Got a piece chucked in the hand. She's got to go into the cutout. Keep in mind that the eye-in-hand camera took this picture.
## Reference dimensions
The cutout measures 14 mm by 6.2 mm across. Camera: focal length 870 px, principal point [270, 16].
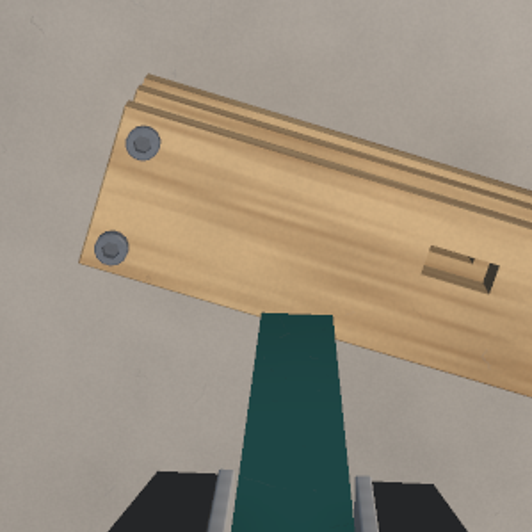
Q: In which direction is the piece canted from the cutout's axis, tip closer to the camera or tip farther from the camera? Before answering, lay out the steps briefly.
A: Tip at [296, 327]
50 mm back along its center line: [294, 464]
If it were straight, that would be at [305, 512]
The difference has a component of 47.7 px closer to the camera
At about 6.97 px/mm, that's 47.7 / 6.97 = 6.8 mm
Its tail end leans asin(6.8 / 50) = 8° that way, so its tip points farther from the camera
Answer: farther
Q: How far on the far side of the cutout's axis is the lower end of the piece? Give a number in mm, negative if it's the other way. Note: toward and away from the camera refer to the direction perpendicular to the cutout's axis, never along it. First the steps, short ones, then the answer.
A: Tip at [296, 327], cutout at [460, 270]
Gap along the axis ≈ 4.7 mm
Pushed straight in, it lands at [296, 316]
Its miss has a component of 5.7 px farther from the camera
Scale that way ≈ 4.88 px/mm
Offset = 5.7 / 4.88 = 1.2 mm
Answer: 1.2
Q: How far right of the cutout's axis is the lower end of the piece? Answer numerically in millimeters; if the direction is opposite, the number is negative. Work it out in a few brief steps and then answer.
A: Tip at [296, 327], cutout at [460, 270]
Gap along the axis ≈ 4.7 mm
Pushed straight in, it lands at [296, 316]
Its miss has a component of 170.5 px left
Scale that way ≈ 5.16 px/mm
Offset = 170.5 / 5.16 = 33.0 mm
Answer: -33.0
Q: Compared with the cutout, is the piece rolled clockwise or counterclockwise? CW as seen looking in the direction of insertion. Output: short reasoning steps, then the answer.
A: Across its tip, its midline runs from [264, 326] to [328, 329]
Matched to the cutout, that would run from [266, 317] to [327, 337]
So it's rolled about 16° counterclockwise
Answer: counterclockwise
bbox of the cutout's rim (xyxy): [420, 244, 499, 294]
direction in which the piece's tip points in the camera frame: [0.04, 0.00, 1.00]
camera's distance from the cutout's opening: 17.9 cm
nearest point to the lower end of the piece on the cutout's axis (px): [465, 280]
